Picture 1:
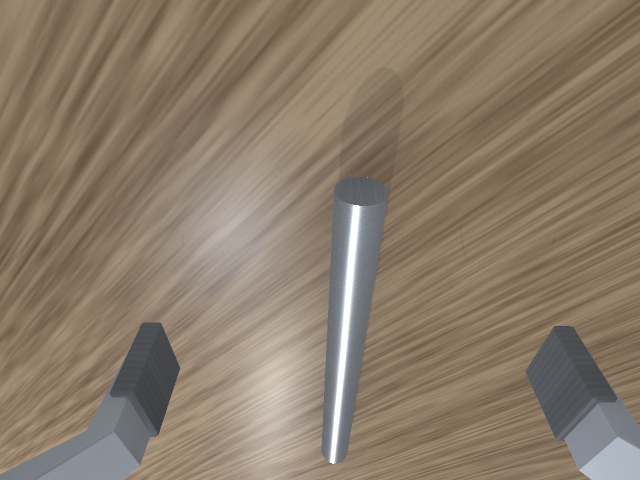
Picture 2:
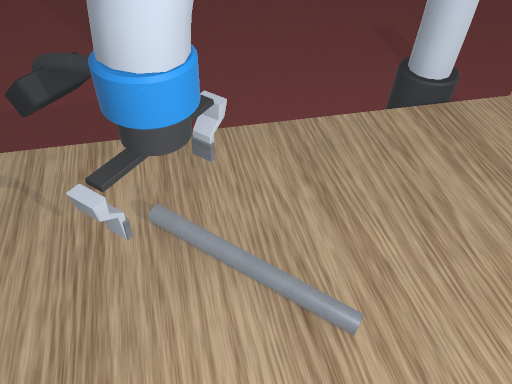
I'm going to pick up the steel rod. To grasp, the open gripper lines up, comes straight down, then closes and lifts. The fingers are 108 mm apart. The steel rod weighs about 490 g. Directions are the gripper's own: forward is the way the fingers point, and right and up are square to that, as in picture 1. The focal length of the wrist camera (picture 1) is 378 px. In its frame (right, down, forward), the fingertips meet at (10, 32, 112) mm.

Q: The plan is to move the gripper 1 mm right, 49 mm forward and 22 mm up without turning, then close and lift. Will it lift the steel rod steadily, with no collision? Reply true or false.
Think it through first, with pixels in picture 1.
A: Open fingertips: (201, 193) and (504, 195)
Their height above the table: 9 mm
Way in: clear.
The fingers overlap it by 10 mm from their tips.
Width at the pads: 18 mm
Once gripped, the pads press on it about 5° from head-on.
Weight: about 490 g
Center of mass: (343, 364), 106 mm horizontally from the middle of where it's gripped
That's more twist than the pads can resist.
Answer: false

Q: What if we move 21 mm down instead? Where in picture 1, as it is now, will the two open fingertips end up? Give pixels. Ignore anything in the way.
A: (187, 383) and (514, 386)

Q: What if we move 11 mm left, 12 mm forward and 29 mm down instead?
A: (170, 364) and (464, 367)

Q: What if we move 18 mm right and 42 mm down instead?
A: (248, 414) and (543, 417)

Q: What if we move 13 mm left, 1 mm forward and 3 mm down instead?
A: (132, 347) and (488, 350)

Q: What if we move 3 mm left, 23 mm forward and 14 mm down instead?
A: (192, 314) and (487, 317)

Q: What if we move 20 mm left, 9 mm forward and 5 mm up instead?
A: (112, 312) and (465, 315)
